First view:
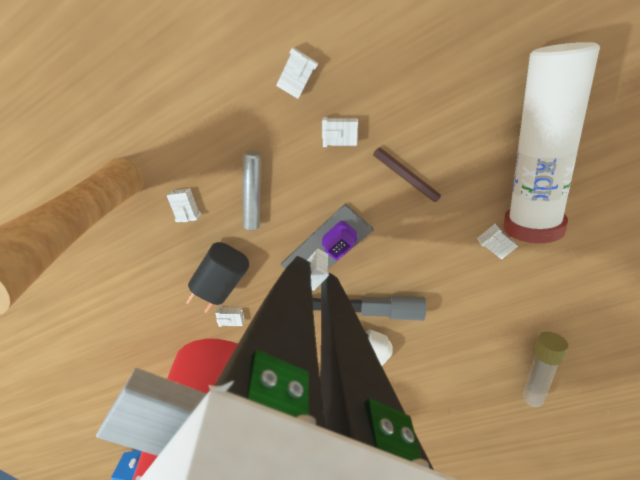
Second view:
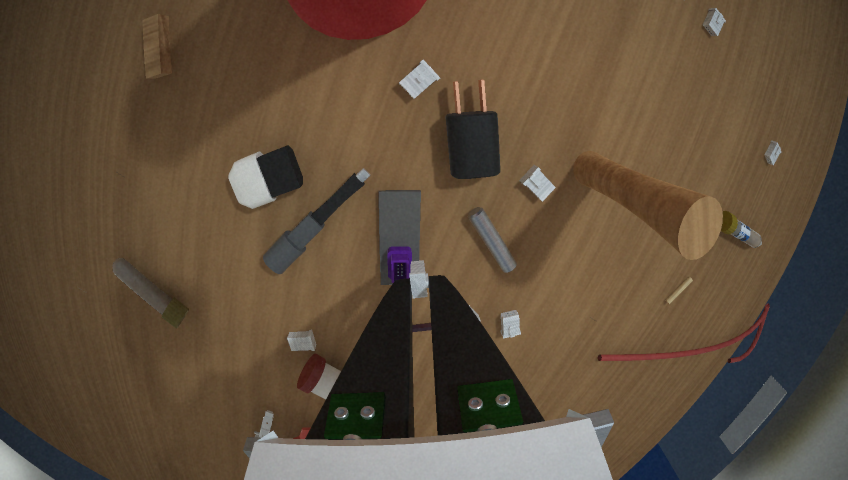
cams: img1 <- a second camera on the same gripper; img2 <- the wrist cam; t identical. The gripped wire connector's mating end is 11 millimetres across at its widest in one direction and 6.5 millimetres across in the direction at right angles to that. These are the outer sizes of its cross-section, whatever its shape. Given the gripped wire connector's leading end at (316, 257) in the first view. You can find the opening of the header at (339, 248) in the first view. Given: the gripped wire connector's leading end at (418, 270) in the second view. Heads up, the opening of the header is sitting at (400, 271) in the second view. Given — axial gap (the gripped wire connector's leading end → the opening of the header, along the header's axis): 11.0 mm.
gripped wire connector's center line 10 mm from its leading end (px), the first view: (315, 270)
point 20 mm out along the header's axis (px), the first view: (338, 271)
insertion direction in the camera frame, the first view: [0.07, -0.53, 0.85]
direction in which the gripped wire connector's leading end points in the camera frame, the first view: [0.05, -0.60, 0.80]
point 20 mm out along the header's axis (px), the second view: (401, 291)
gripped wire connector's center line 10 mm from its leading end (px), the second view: (418, 279)
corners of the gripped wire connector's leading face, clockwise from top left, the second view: (410, 261), (423, 259), (426, 279), (413, 280)
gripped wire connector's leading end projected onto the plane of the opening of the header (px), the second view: (417, 260)
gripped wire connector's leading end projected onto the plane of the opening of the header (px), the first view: (318, 246)
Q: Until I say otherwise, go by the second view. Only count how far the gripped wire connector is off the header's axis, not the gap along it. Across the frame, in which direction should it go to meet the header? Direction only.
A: left
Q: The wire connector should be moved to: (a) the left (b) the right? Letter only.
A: a
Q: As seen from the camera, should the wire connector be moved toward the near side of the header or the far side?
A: far
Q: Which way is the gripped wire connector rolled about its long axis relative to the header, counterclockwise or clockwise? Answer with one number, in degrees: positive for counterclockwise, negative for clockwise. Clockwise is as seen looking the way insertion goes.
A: 8
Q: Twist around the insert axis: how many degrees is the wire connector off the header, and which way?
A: 8°, counterclockwise
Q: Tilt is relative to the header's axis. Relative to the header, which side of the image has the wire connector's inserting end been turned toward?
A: Right
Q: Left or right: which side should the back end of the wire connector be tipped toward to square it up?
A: Right
